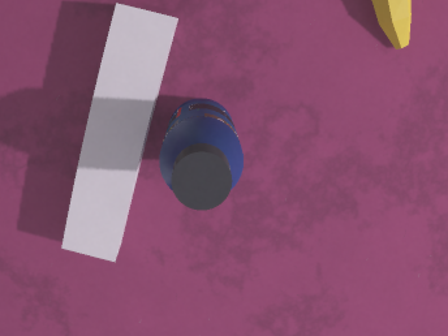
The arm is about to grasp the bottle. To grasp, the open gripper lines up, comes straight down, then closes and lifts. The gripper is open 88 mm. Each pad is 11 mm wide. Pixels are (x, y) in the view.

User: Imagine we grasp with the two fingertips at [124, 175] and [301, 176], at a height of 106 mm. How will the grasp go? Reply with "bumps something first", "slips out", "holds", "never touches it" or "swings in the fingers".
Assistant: holds
